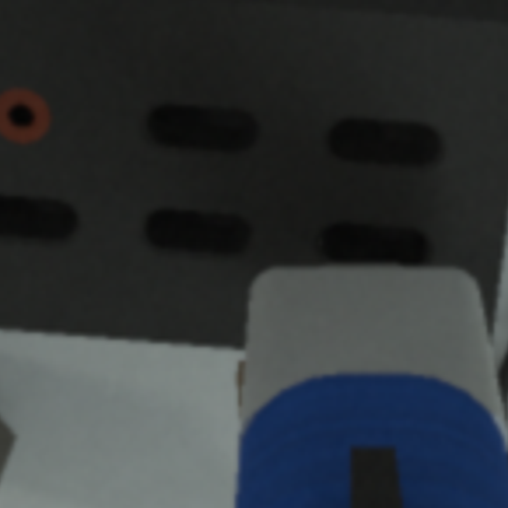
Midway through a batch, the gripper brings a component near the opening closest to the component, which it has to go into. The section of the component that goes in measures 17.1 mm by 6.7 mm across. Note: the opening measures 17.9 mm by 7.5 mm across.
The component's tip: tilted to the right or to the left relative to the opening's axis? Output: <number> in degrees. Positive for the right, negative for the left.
-2

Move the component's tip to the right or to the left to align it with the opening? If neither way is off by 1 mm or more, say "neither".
Right

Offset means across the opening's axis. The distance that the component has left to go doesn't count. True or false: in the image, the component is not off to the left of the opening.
False

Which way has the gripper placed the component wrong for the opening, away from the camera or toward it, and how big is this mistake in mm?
Away from the camera, 2.7 mm.

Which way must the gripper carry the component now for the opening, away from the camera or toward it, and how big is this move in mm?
Toward the camera, 2.7 mm.

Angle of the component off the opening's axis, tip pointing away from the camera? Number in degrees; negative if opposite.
-2

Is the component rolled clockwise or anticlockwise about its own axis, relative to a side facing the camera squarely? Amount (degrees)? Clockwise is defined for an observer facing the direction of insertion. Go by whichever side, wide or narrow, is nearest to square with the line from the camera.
3° clockwise

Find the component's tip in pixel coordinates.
x=361, y=282

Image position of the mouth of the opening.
x=374, y=248

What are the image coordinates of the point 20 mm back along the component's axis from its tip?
x=366, y=354

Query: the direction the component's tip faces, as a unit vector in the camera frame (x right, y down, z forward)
[0.02, -0.40, 0.91]

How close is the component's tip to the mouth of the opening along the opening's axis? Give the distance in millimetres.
6.3 mm

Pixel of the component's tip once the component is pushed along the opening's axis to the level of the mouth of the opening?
x=362, y=263
